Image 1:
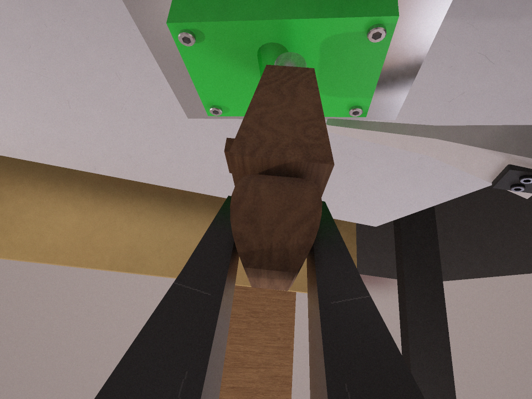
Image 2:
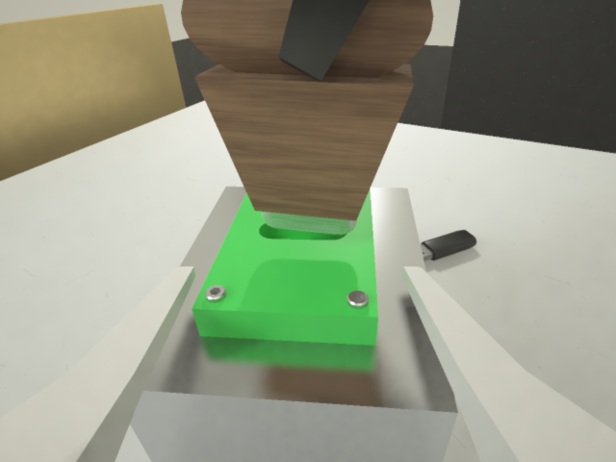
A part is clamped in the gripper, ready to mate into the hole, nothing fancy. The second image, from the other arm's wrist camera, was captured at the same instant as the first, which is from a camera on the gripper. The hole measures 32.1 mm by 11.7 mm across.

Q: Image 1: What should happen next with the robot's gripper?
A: Swing the part's rear end 2° away from the camera, pivoting on its tip. Twist it 5° counterclockwise, as seen from its rear end. Shift the part 6 mm left and 4 mm away from the camera. Then slide it straight in.

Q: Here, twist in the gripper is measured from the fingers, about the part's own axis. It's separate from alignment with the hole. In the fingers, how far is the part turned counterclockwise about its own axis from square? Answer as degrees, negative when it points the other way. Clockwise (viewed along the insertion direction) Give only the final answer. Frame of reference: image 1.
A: 0
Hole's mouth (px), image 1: (275, 75)
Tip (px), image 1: (288, 84)
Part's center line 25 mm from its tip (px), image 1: (283, 141)
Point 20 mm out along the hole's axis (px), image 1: (271, 118)
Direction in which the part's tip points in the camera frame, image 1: [0.10, -0.92, 0.38]
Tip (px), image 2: (309, 222)
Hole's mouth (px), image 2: (302, 230)
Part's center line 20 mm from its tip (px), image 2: (309, 167)
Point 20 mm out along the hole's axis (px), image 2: (299, 179)
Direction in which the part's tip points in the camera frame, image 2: [0.00, 0.83, 0.56]
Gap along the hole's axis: 7 mm
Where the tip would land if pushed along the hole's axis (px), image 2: (310, 240)
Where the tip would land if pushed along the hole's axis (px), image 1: (290, 69)

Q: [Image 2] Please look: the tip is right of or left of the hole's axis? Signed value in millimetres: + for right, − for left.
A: 2

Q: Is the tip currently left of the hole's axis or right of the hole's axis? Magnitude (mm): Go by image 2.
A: 2 mm right

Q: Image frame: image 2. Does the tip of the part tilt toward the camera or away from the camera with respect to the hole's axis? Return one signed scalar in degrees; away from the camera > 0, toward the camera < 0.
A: -1
